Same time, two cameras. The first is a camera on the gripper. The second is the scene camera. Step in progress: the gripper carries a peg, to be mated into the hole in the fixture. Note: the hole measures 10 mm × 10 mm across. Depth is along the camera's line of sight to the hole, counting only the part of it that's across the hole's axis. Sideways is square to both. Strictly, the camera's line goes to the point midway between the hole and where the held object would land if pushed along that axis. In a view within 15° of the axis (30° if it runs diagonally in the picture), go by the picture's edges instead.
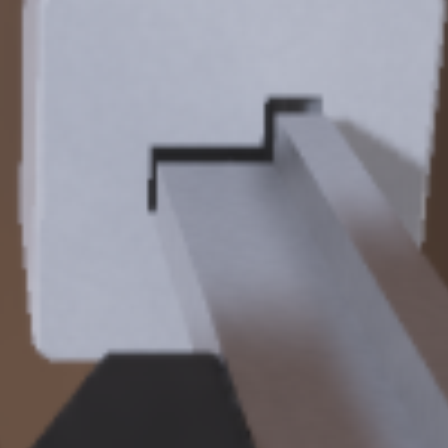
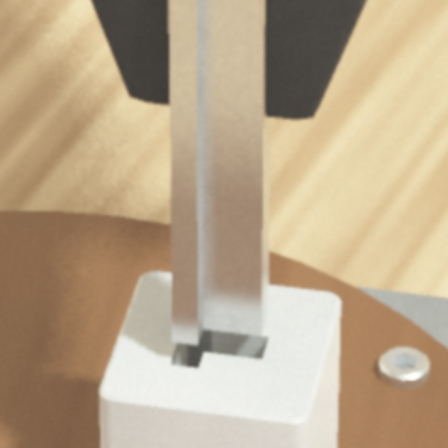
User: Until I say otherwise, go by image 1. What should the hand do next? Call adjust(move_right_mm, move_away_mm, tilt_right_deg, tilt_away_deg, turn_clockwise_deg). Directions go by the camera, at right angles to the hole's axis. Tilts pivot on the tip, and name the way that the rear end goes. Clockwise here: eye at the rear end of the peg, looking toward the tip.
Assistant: adjust(0.1, 0.0, 0, 0, 0)
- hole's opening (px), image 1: [232, 179]
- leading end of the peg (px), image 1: [238, 195]
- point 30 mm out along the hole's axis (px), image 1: [316, 360]
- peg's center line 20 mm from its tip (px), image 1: [291, 311]
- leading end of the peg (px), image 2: [222, 320]
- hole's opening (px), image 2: [222, 342]
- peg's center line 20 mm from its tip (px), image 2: [223, 175]
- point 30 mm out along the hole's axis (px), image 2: [222, 123]
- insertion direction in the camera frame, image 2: [-0.02, 0.83, 0.55]
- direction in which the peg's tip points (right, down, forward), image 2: [-0.02, 0.83, 0.55]
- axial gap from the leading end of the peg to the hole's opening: 3.1 mm
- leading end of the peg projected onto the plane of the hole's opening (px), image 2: [222, 342]
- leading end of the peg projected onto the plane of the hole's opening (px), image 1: [231, 180]
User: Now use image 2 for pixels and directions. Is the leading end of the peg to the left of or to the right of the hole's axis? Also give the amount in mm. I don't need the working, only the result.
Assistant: 0.1 mm right
